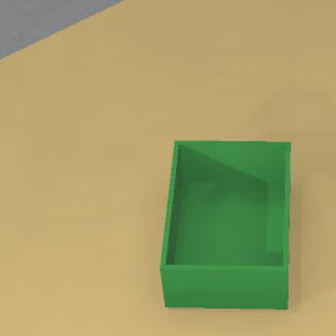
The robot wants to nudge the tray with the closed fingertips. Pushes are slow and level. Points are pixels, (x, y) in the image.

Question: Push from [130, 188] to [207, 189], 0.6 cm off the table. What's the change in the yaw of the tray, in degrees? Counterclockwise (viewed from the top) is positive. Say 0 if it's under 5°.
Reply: -24

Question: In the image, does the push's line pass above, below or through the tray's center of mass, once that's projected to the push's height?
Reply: Above it

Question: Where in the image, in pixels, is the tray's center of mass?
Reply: [229, 227]

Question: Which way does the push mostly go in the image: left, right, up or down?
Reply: right
